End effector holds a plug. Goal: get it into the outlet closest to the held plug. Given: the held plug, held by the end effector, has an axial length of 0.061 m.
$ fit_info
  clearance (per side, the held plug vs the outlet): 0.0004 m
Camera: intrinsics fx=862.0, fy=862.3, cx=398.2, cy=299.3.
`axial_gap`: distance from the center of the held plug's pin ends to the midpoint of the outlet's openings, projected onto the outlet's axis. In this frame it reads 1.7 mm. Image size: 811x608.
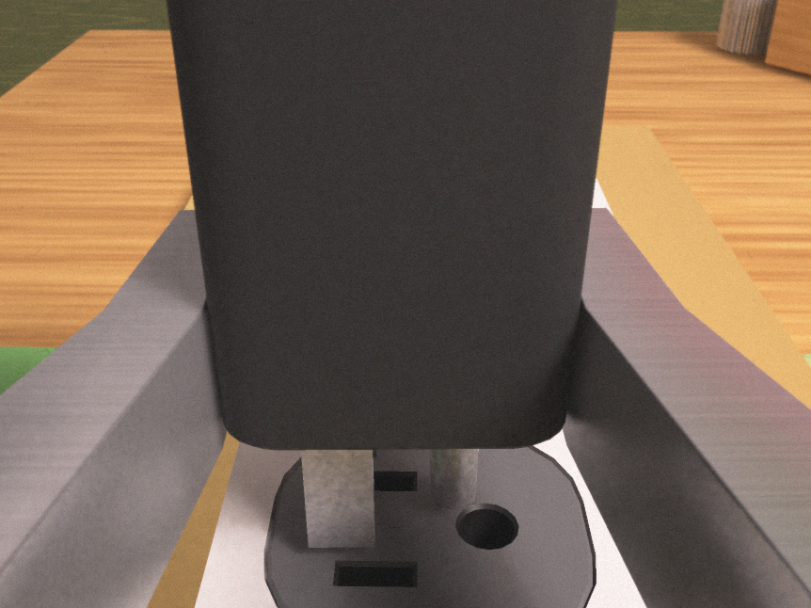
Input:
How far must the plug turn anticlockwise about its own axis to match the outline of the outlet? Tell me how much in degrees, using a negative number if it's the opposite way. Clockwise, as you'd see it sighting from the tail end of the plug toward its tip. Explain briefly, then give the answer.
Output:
Across its tip, its midline runs from (315, 497) to (475, 496)
Matched to the outlet, that would run from (315, 496) to (475, 497)
So it's rolled about 2° anticlockwise
=> -2
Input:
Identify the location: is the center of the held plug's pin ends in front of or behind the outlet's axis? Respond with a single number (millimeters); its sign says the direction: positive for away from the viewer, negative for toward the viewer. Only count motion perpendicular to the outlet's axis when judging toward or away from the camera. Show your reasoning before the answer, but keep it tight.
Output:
Tip at (395, 497), outlet at (428, 525)
Gap along the axis ≈ 1.7 mm
Pushed straight in, it lands at (395, 509)
Its miss has a component of 15.5 px away from the viewer
Scale that way ≈ 7.13 px/mm
Offset = 15.5 / 7.13 = 2.2 mm
=> +2.2
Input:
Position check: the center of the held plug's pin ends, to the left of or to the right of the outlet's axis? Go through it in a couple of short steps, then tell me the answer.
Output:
Tip at (395, 497), outlet at (428, 525)
Gap along the axis ≈ 1.7 mm
Pushed straight in, it lands at (395, 509)
Its miss has a component of 33.8 px to the left
Scale that way ≈ 9.77 px/mm
Offset = 33.8 / 9.77 = 3.5 mm
=> left
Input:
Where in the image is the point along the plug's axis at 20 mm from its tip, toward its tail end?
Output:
(394, 333)
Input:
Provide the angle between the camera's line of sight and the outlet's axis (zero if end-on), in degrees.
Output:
45
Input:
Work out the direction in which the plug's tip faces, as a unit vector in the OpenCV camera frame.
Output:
[0.00, 0.86, 0.51]
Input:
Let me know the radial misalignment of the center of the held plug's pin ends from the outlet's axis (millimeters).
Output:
4.1
